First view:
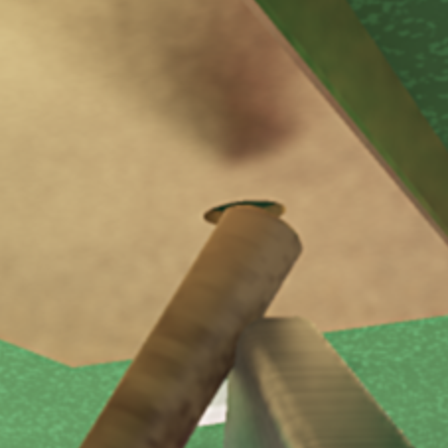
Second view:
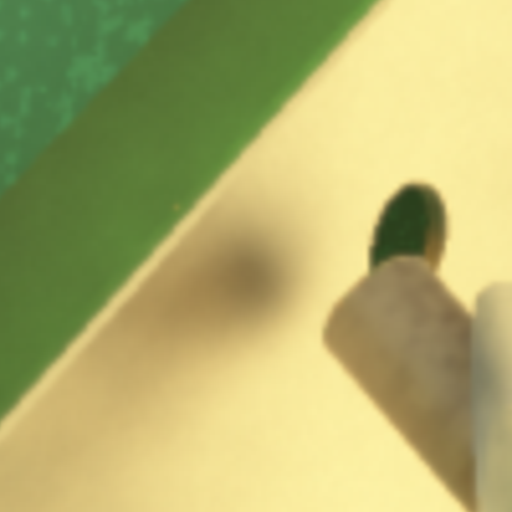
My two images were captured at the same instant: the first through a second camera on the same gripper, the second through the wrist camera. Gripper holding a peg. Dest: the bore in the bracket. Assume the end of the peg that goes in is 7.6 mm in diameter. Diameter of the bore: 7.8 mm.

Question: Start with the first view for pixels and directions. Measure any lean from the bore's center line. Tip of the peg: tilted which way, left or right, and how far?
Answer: 32° to the right
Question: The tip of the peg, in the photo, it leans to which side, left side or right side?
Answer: right
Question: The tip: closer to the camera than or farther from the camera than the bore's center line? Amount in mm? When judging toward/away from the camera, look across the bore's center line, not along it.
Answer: 9.0 mm closer
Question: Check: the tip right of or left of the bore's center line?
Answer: Right
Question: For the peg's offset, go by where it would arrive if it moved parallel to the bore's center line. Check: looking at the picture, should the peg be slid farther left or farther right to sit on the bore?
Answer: Farther left
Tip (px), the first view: (265, 227)
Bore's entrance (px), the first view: (244, 213)
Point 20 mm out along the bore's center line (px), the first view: (260, 418)
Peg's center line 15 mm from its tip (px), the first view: (180, 366)
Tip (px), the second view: (369, 297)
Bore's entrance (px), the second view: (409, 243)
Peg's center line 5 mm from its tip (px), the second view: (423, 360)
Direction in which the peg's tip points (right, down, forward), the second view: [-0.61, -0.74, 0.27]
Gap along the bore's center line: 4.4 mm
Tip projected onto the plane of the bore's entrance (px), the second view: (311, 281)
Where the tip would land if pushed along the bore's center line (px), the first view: (262, 180)
